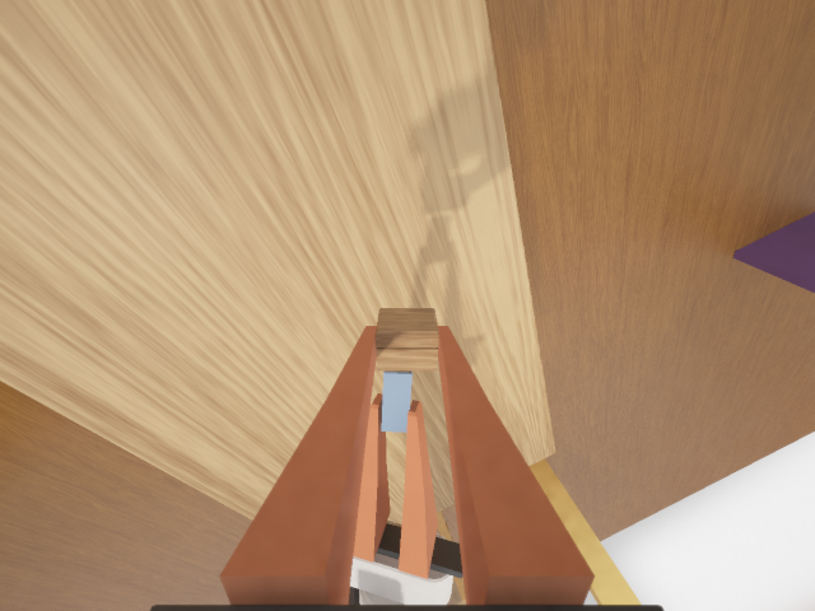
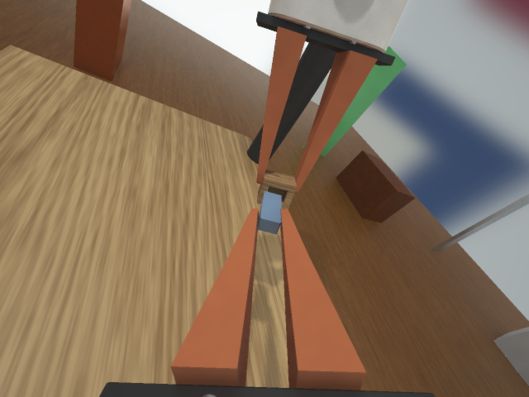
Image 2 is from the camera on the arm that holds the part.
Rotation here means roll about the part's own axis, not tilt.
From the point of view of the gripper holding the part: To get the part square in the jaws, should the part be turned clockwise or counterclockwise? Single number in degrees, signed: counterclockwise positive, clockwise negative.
15

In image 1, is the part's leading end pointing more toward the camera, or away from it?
toward

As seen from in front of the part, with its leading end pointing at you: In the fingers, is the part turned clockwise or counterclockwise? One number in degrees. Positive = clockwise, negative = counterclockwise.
-15

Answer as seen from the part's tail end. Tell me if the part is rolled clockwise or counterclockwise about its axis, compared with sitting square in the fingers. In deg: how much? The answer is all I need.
15 degrees clockwise
